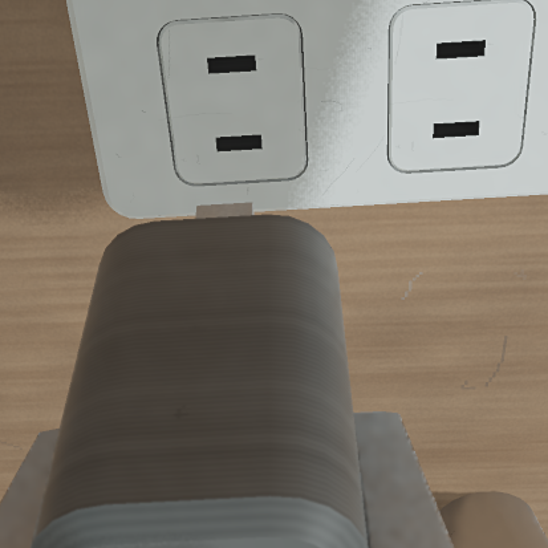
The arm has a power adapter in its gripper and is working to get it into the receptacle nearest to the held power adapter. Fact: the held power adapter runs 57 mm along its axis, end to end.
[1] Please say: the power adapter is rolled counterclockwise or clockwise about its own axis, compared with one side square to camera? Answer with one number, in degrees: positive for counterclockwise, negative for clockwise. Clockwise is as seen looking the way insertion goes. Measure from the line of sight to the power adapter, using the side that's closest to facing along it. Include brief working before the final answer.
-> Across its tip, its midline runs from x=203, y=258 to x=257, y=255
Square to the camera, that would run from x=203, y=255 to x=257, y=258
So it's rolled about 8° counterclockwise
=> 8
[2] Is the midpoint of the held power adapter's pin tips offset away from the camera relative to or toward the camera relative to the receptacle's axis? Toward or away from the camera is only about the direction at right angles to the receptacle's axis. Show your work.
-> Tip at x=230, y=256, receptacle at x=235, y=104
Gap along the axis ≈ 47.3 mm
Pushed straight in, it lands at x=237, y=92
Its miss has a component of 12.6 px toward the camera
Scale that way ≈ 6.25 px/mm
Offset = 12.6 / 6.25 = 2.0 mm
=> Toward
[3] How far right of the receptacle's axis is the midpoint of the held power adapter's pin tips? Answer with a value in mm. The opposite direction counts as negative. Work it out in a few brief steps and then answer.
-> Tip at x=230, y=256, receptacle at x=235, y=104
Gap along the axis ≈ 47.3 mm
Pushed straight in, it lands at x=237, y=92
Its miss has a component of 1.6 px right
Scale that way ≈ 6.52 px/mm
Offset = 1.6 / 6.52 = 0.2 mm
=> 0.2
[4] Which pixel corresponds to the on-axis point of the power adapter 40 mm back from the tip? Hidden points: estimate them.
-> x=218, y=500
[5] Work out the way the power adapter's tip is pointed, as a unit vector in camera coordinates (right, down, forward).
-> [-0.01, -0.63, 0.77]
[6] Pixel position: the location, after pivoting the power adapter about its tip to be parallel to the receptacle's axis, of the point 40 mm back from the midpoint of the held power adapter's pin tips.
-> x=220, y=504
